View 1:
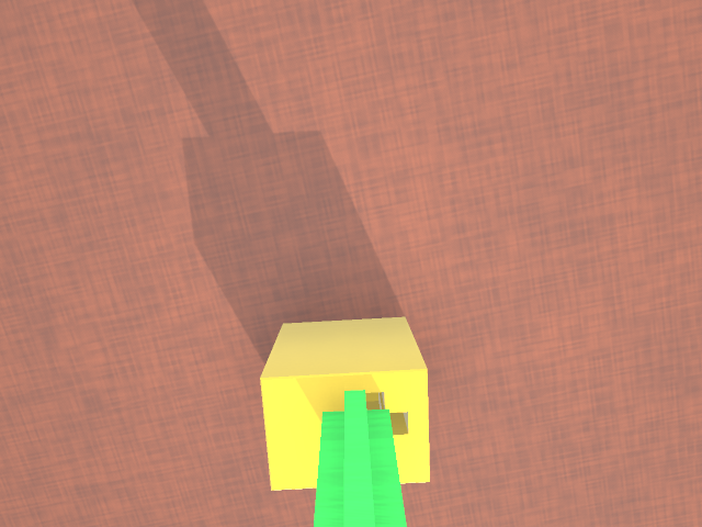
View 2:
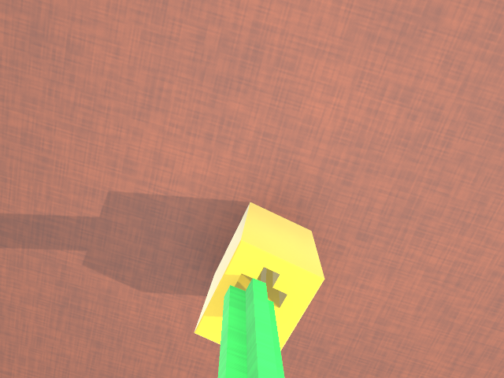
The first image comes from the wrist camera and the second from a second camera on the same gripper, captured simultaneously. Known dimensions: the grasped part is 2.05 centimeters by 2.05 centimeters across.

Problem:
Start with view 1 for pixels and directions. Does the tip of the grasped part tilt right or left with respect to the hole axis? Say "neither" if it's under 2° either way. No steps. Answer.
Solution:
neither
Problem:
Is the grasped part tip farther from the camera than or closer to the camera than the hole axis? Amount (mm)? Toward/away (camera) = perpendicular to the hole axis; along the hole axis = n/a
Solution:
Closer, 3.2 mm
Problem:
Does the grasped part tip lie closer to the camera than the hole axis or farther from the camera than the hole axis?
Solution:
Closer
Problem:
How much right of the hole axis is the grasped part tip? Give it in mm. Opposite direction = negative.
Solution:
-5.2
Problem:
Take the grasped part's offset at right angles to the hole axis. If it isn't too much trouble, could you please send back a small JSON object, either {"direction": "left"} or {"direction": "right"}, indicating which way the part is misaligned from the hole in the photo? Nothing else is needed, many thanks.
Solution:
{"direction": "left"}
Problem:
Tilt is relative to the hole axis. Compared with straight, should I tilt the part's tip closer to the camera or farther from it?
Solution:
Farther from the camera.
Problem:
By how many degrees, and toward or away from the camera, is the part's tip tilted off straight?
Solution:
6.6 degrees, toward the camera.
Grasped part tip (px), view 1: [356, 419]
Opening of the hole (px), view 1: [373, 425]
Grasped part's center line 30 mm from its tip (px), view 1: [358, 494]
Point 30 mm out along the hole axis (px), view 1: [380, 489]
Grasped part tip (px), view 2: [248, 299]
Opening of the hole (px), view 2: [260, 290]
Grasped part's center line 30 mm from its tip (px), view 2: [250, 354]
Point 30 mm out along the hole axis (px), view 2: [256, 339]
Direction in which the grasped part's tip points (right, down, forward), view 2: [-0.03, -0.32, 0.95]
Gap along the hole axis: 1.4 mm
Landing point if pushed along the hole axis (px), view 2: [249, 297]
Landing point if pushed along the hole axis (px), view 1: [356, 416]
